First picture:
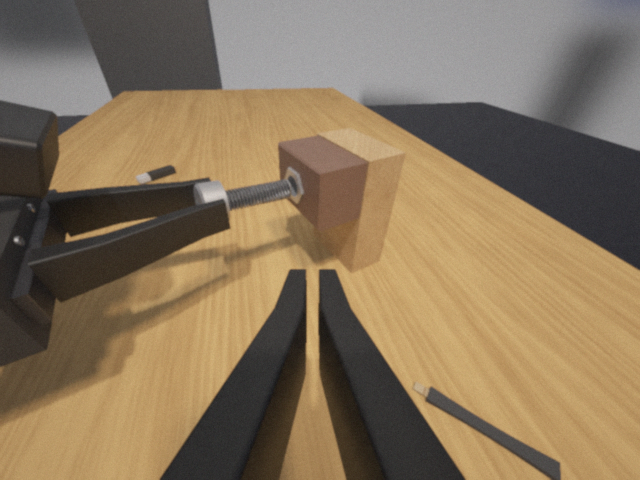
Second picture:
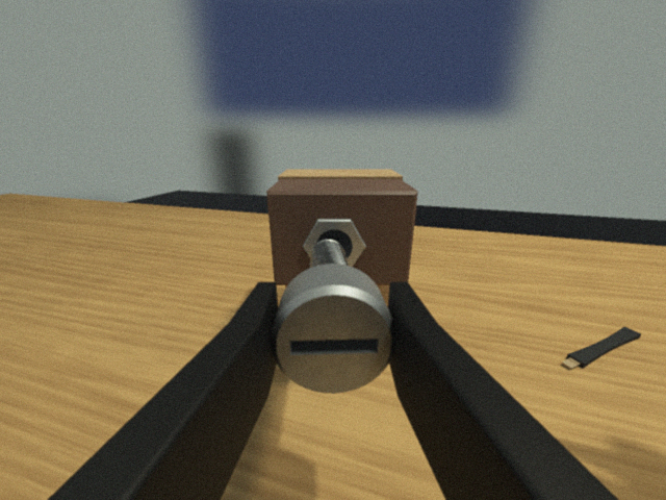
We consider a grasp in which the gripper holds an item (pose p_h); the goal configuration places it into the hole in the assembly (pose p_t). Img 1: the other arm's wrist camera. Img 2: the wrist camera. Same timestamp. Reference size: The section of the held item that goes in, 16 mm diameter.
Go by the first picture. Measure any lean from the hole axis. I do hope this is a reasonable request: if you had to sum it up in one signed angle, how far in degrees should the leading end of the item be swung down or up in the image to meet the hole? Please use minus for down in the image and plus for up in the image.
+2°
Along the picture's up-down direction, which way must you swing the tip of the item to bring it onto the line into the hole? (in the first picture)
Upward
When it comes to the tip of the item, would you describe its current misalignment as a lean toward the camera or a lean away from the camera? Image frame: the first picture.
Away
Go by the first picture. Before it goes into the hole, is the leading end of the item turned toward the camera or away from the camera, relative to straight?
away
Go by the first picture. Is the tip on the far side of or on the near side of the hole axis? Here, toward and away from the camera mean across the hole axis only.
far side
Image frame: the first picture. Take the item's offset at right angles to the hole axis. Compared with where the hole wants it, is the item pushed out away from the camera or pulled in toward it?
Pushed out
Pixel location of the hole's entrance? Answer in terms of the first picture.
(292, 186)
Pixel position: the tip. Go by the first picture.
(287, 188)
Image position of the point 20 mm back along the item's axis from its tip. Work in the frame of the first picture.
(264, 193)
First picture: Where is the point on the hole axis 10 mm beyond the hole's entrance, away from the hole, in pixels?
(281, 189)
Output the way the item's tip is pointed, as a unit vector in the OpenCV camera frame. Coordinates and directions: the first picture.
[0.83, -0.27, 0.49]
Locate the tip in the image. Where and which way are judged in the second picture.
(328, 255)
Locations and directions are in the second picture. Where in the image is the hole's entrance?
(334, 247)
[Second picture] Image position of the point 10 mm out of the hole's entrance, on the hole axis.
(334, 255)
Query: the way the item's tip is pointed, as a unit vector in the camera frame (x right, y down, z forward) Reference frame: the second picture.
[-0.04, -0.30, 0.95]
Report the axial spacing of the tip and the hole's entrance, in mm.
3.1
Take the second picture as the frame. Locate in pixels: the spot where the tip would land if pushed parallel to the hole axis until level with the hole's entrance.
(328, 252)
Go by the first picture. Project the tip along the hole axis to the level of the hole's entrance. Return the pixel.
(290, 187)
